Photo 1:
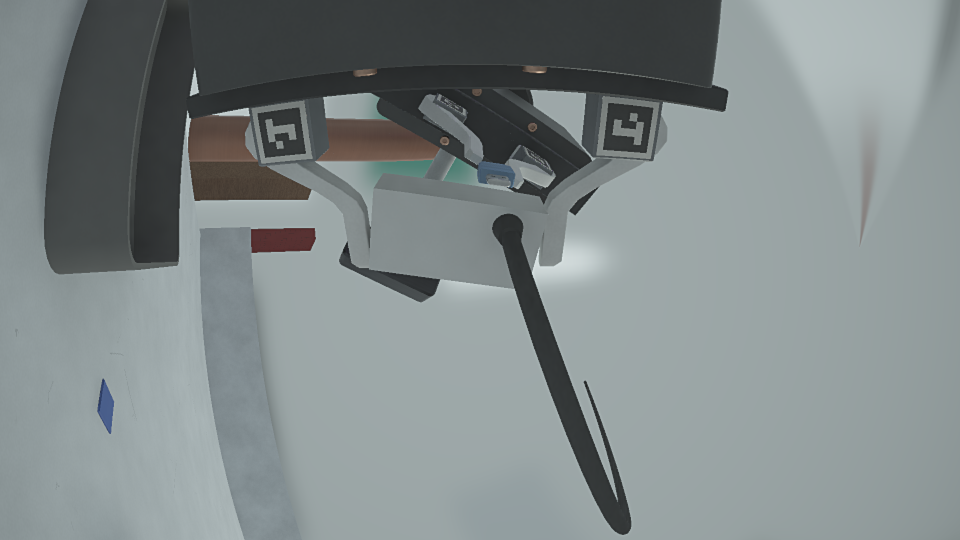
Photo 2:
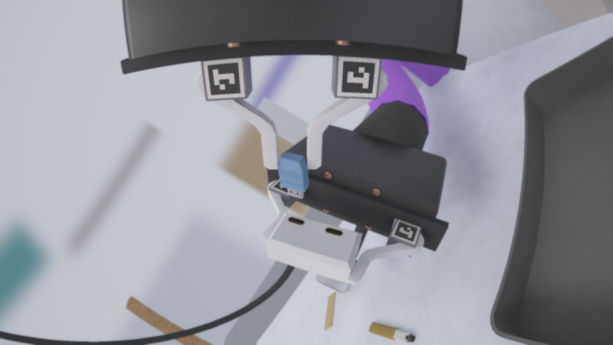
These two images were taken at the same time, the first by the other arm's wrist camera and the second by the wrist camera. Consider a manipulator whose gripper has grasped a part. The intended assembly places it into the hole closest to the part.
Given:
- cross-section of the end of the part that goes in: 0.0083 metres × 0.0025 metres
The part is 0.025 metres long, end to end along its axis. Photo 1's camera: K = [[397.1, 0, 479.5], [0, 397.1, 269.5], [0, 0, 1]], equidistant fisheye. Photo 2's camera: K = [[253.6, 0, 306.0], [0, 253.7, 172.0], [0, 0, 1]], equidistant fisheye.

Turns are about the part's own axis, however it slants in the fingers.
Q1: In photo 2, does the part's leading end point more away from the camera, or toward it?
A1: Away
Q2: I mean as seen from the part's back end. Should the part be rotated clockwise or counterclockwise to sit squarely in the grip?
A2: Counterclockwise
